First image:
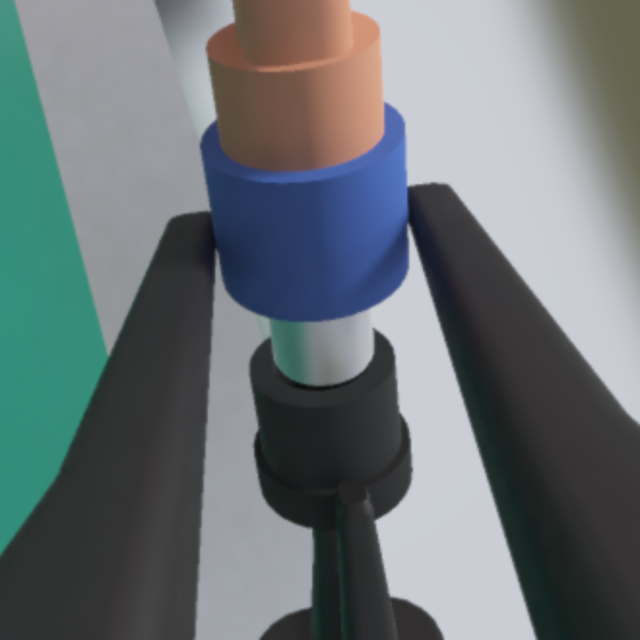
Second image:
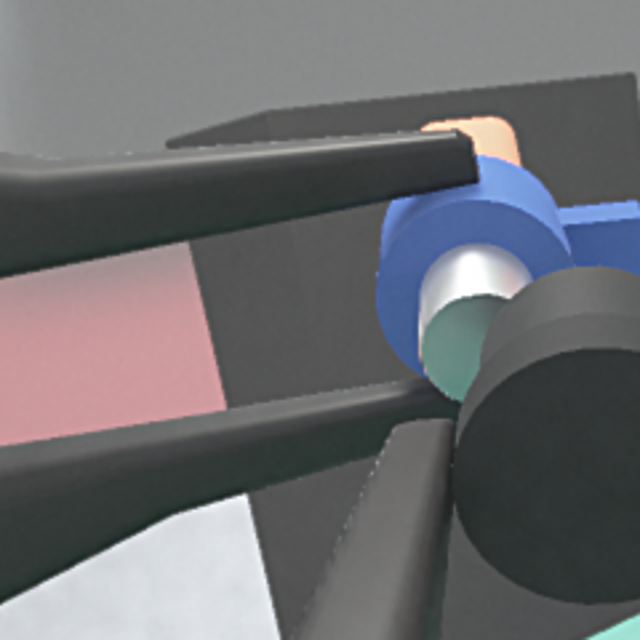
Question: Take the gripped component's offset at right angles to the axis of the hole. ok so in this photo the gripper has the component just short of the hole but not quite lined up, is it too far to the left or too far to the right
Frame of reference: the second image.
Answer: too far to the left
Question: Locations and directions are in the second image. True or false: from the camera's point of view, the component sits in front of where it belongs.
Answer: False
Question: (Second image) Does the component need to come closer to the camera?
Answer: Yes.
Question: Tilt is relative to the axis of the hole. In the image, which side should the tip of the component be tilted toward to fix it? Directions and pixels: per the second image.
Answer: Left
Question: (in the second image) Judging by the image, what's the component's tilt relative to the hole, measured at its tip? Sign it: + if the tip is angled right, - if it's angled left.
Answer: 4°
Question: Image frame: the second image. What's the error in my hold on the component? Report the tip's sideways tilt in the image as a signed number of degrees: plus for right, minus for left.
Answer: 4°
